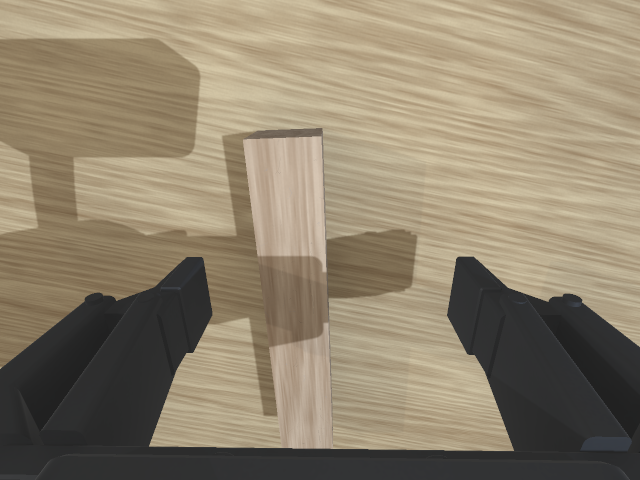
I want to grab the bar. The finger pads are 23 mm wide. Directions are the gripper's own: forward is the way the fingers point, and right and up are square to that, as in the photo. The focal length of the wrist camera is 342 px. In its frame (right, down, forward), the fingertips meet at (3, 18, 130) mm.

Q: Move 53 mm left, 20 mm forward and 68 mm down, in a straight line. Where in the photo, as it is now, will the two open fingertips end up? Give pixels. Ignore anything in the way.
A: (138, 378) and (315, 380)

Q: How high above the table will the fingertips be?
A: 15 mm

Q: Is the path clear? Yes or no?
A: No

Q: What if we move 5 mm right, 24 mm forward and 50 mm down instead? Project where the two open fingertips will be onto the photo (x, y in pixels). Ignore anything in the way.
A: (246, 346) and (430, 348)

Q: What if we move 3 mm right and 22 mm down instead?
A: (224, 333) and (451, 334)

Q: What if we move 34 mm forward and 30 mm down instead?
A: (238, 303) and (420, 304)

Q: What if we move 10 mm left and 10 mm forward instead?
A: (191, 273) and (417, 274)

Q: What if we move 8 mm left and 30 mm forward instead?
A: (211, 252) and (410, 252)

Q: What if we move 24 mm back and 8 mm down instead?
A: (188, 347) and (472, 348)
